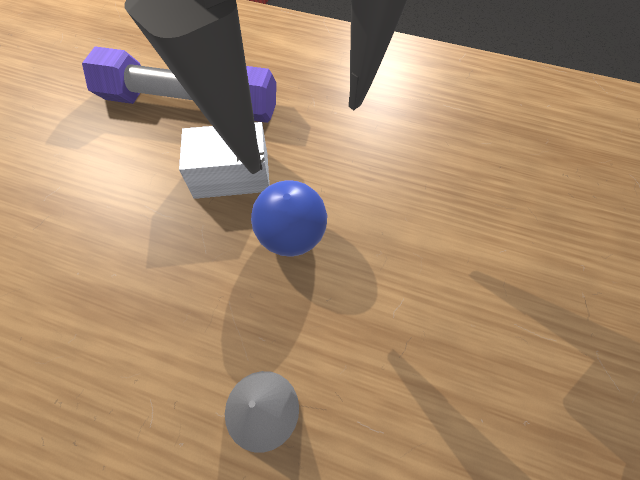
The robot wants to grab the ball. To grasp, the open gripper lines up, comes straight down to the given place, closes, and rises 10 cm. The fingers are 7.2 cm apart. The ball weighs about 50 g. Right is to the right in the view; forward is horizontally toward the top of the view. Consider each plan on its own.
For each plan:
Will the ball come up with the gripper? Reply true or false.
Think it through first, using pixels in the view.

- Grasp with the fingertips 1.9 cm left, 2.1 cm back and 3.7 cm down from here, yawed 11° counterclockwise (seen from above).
Open fingertips: (242, 237) and (313, 166)
Their height above the table: 5.0 cm
Way in: clear.
The fingers overlap it by 0.4 cm from their tips.
They meet a corner or a slope.
That's too steep for friction to hold.
Answer: false

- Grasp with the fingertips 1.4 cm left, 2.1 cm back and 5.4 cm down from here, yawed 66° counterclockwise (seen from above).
Open fingertips: (276, 175) and (303, 258)
Their height above the table: 3.3 cm
Way in: clear.
The fingers overlap it by 2.1 cm from their tips.
Width at the pads: 5.2 cm
Once gripped, the pads press on it about 10° from head-on.
Weight: about 50 g
Center of mass: (289, 218), 0.0 cm horizontally from the middle of where it's gripped
The pads can hold that.
Answer: true

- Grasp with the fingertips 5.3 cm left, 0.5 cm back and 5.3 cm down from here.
Open fingertips: (192, 222) and (274, 168)
Their height above the table: 3.5 cm
Way in: clear.
Between the pads: nothing. They close 0.9 cm to the side of it.
Answer: false

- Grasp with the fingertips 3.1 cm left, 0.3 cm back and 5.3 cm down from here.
Open fingertips: (225, 220) and (304, 167)
Their height above the table: 3.4 cm
Way in: clear.
The fingers overlap it by 0.9 cm from their tips.
They only catch its edge, so the first finger pushes it aside.
Answer: false

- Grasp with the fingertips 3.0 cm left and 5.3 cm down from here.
Open fingertips: (227, 217) and (305, 164)
Their height above the table: 3.4 cm
Way in: clear.
The fingers overlap it by 0.7 cm from their tips.
They only catch its edge, so the first finger pushes it aside.
Answer: false

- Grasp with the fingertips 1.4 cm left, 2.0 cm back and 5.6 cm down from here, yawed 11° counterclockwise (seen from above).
Open fingertips: (255, 249) and (320, 182)
Their height above the table: 3.1 cm
Way in: clear.
The fingers overlap it by 2.3 cm from their tips.
Width at the pads: 5.2 cm
Once gripped, the pads press on it about 10° from head-on.
Weight: about 50 g
Center of mass: (289, 218), 0.1 cm horizontally from the middle of where it's gripped
The pads can hold that.
Answer: true

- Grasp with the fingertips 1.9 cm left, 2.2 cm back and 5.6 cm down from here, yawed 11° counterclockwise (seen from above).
Open fingertips: (248, 251) and (314, 183)
Their height above the table: 3.1 cm
Way in: clear.
The fingers overlap it by 2.3 cm from their tips.
Width at the pads: 5.2 cm
Once gripped, the pads press on it about 10° from head-on.
Weight: about 50 g
Center of mass: (289, 218), 0.3 cm horizontally from the middle of where it's gripped
The pads can hold that.
Answer: true

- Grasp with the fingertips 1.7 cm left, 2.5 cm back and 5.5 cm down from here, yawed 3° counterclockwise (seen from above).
Open fingertips: (244, 250) and (320, 189)
Their height above the table: 3.2 cm
Way in: clear.
The fingers overlap it by 2.2 cm from their tips.
Width at the pads: 5.2 cm
Once gripped, the pads press on it about 10° from head-on.
Weight: about 50 g
Center of mass: (289, 218), 0.1 cm horizontally from the middle of where it's gripped
The pads can hold that.
Answer: true
